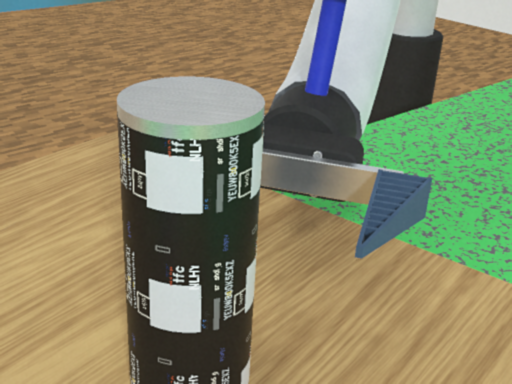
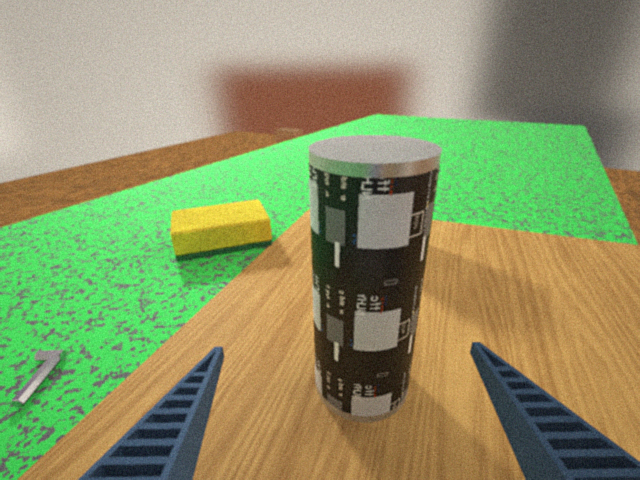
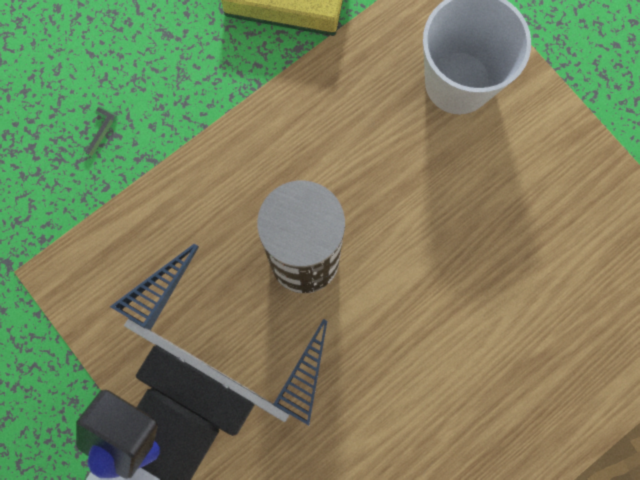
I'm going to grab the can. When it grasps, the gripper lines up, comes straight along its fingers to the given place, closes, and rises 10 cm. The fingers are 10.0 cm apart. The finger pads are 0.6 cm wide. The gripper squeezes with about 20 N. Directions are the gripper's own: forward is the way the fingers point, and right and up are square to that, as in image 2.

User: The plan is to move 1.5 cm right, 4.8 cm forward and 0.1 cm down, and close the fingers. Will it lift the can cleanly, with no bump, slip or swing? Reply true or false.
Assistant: true
